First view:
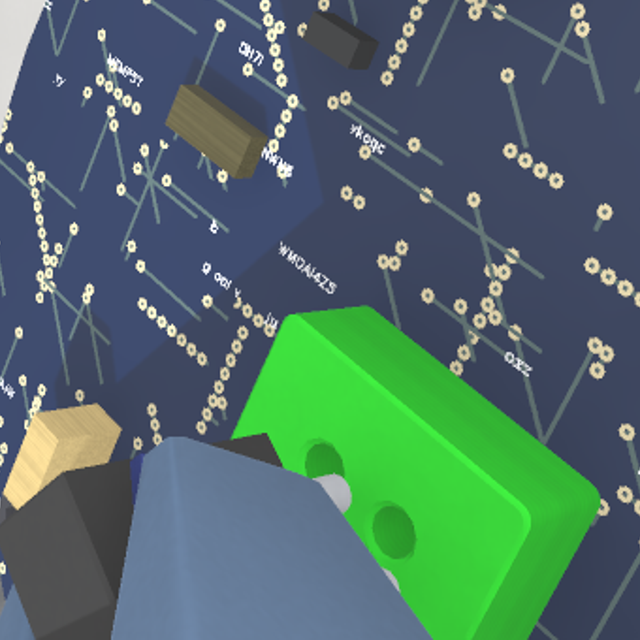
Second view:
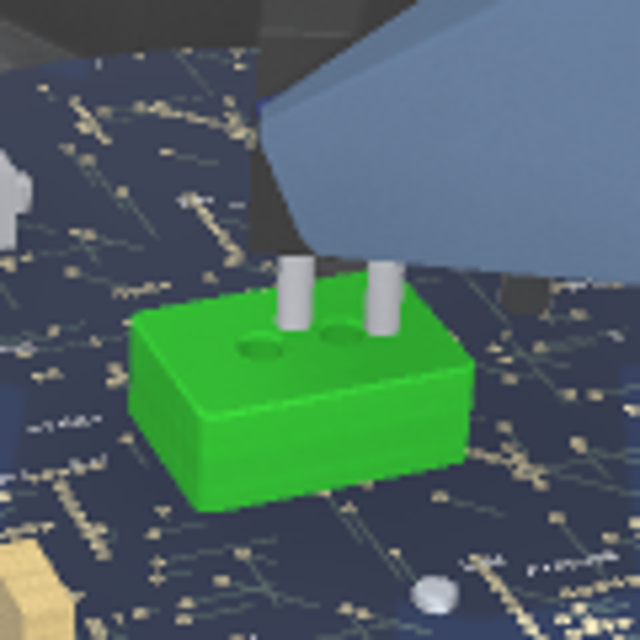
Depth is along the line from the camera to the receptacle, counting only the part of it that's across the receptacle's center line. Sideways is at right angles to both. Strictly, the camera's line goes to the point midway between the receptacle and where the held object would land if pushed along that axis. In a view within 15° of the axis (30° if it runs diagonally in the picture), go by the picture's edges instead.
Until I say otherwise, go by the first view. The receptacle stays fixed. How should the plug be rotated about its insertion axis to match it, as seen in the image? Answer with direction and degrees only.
counterclockwise 25.2 degrees
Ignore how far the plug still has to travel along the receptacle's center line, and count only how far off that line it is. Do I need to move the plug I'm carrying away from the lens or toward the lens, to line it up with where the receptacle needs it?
I need to move it away from the lens.
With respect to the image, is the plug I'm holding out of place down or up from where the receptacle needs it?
down
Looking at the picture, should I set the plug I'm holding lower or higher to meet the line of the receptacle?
higher
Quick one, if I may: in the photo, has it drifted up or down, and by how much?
Down, 3.0 mm
